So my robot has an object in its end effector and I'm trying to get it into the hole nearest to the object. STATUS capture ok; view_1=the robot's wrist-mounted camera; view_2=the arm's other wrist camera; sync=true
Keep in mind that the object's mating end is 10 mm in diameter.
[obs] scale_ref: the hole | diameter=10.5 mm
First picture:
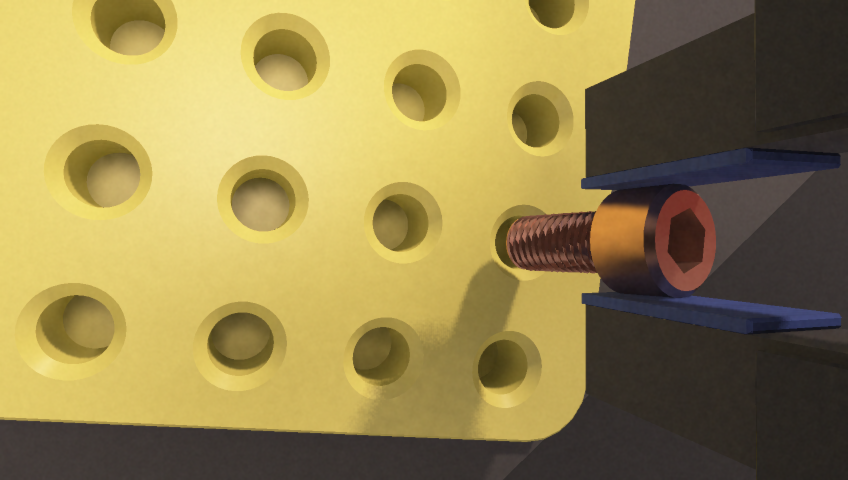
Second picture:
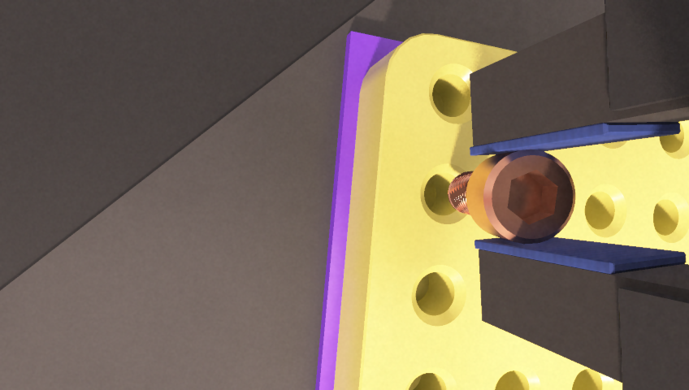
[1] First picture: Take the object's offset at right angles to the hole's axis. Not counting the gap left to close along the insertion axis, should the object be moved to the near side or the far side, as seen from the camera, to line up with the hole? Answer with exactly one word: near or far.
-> far
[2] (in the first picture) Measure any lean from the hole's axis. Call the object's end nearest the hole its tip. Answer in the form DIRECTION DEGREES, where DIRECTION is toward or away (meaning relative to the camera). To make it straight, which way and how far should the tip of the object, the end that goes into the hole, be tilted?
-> away 14
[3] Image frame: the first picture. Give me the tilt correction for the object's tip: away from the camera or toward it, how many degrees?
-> Away from the camera, 14°
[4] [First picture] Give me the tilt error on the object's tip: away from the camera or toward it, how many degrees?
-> Toward the camera, 14°
